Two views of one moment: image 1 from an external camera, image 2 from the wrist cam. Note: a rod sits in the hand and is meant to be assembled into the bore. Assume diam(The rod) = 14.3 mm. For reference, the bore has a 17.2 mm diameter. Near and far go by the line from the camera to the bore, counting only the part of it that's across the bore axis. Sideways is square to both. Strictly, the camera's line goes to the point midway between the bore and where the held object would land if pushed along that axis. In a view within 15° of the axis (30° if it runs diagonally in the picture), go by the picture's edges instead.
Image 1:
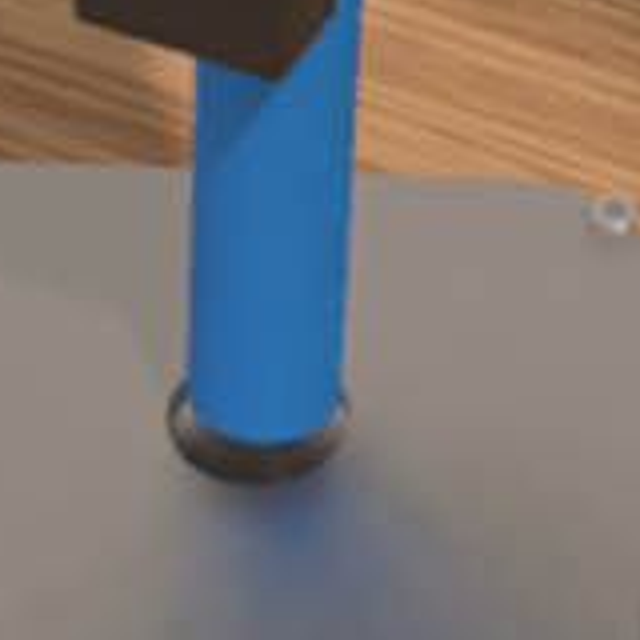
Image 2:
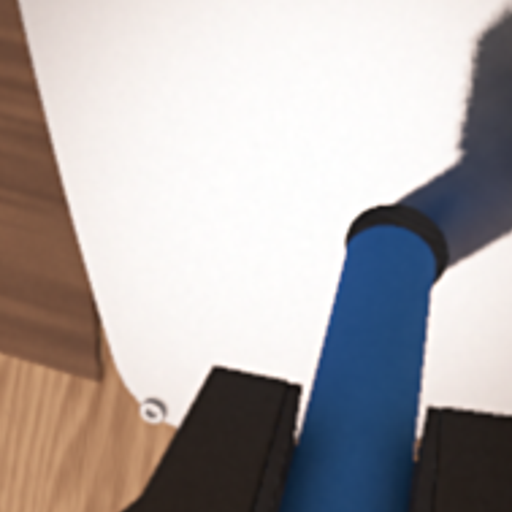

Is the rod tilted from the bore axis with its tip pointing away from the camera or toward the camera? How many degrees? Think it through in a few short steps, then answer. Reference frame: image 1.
If it were straight, the rod would be seen about 41° from end-on
It's seen about 50° from end-on
Its tail end leans 50 - 41 = 9° away from the camera, so its tip points toward the camera
So: 9° toward
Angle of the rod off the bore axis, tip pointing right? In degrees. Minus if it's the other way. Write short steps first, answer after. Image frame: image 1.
Tip at (263, 391)
30 mm back along its center line: (274, 128)
If it were straight, that would be at (244, 163)
The difference has a component of 33.0 px right
At about 11.45 px/mm, that's 33.0 / 11.45 = 2.9 mm
Its tail end leans asin(2.9 / 30) = 6° that way, so its tip points left
So: -6
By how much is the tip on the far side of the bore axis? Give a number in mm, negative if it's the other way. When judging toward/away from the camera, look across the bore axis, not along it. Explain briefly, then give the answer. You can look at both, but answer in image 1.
Image 1: tip at (263, 391), bore at (258, 415)
Image 2: tip at (388, 265), bore at (395, 250)
Let g be the gap along the axis, d the offset away from image 1's camera, and s the offset to the right in image 1
s ≈ 0.7 mm
In image 1 it looks 2.2 mm out along the axis: 0.66 g + 0.75 d = 2.2
In image 2 it looks 2.5 mm out along the axis: 0.51 g - 0.63 d + 0.59 s = 2.5
Solving: g = 3.7 mm, d = -0.3 mm
So: -0.3
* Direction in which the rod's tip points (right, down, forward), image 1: [-0.01, 0.74, 0.67]
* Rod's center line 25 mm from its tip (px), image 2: (373, 352)
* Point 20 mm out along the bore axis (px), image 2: (360, 310)
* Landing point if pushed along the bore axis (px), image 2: (394, 254)
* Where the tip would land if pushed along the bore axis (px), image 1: (265, 418)
